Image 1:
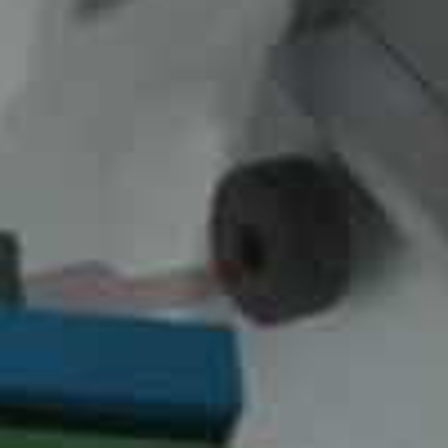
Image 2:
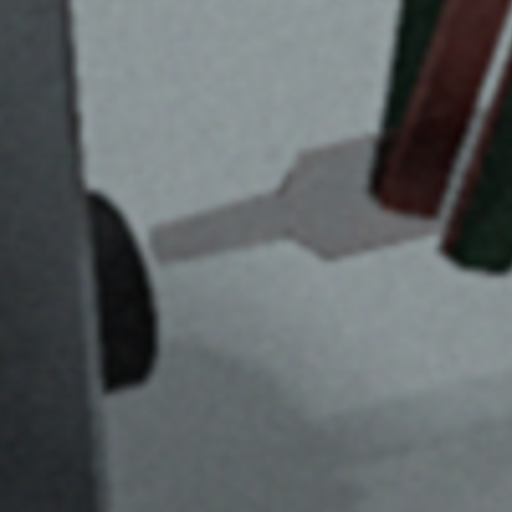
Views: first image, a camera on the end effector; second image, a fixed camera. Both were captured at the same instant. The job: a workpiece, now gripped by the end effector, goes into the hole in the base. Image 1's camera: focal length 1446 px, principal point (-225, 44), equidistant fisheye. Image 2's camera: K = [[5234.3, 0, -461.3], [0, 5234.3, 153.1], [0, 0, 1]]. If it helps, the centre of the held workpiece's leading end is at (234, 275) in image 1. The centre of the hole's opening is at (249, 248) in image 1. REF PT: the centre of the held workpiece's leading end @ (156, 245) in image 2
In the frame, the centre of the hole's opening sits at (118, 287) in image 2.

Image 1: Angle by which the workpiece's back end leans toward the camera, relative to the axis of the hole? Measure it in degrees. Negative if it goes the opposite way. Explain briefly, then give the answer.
Tip at (234, 275)
10 mm back along its center line: (153, 296)
If it were straight, that would be at (153, 296)
The difference has a component of 0.0 px toward the camera
At about 4.25 px/mm, that's 0.0 / 4.25 = 0.0 mm
Its back end leans asin(0.0 / 10) = 0° that way
=> 0
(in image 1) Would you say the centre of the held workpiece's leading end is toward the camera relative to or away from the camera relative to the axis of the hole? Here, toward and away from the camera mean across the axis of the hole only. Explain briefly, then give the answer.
Image 1: tip at (234, 275), hole at (249, 248)
Image 2: tip at (156, 245), hole at (118, 287)
Let g be the gap along the axis, d the offset away from image 1's camera, and s the offset downward in image 1
s ≈ 2.4 mm
In image 1 it looks 2.3 mm out along the axis: 0.86 g + 0.51 d = 2.3
In image 2 it looks 4.2 mm out along the axis: 0.94 g - 0.34 d - 0.07 s = 4.2
Solving: g = 3.9 mm, d = -2.1 mm
=> Toward
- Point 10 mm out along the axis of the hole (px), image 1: (171, 268)
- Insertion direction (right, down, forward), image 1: [0.96, -0.16, 0.24]
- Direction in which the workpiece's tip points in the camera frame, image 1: [0.96, -0.16, 0.24]
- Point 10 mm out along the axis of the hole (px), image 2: (220, 261)
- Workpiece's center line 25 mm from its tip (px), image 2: (409, 183)
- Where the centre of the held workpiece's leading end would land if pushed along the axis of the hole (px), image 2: (116, 255)
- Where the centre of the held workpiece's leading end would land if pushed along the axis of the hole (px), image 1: (264, 267)
